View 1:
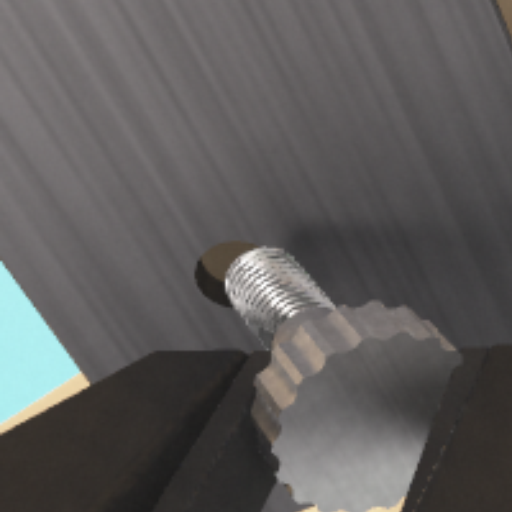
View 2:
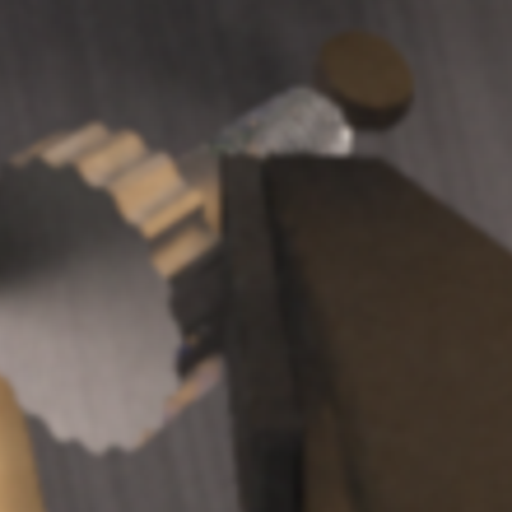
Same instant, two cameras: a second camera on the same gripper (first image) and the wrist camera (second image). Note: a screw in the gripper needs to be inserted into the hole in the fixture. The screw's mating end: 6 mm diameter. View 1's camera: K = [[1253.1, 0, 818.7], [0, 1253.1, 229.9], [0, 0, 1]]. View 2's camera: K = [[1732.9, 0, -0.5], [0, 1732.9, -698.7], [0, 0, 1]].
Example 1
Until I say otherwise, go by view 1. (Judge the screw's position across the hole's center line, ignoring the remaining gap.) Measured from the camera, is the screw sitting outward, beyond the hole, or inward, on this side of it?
Inward

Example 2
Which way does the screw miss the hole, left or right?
right

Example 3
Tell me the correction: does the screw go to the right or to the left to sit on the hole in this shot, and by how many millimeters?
To the left, 1.8 millimeters

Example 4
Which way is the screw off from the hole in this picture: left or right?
right

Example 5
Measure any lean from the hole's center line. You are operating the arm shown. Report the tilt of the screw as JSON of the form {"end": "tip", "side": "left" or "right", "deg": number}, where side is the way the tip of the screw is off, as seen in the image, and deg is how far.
{"end": "tip", "side": "left", "deg": 20}

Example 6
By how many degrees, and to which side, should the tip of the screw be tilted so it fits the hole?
20° to the right

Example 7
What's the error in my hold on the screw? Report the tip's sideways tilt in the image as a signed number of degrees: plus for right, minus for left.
-20°
